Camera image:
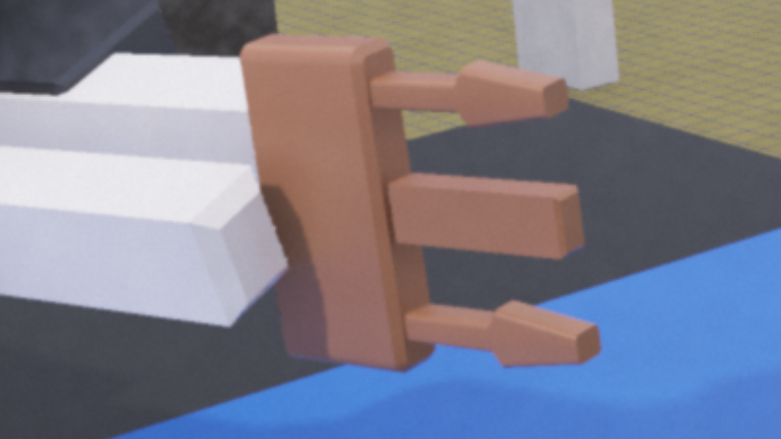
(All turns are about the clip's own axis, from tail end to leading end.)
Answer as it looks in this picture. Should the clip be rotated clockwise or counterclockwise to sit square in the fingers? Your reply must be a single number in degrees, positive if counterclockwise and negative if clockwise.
16
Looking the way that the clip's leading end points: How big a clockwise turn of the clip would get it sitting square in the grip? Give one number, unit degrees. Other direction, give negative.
16
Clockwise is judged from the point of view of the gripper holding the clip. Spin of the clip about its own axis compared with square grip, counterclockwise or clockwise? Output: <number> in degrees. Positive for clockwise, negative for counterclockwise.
-16
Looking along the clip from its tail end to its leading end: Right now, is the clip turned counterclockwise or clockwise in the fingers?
counterclockwise
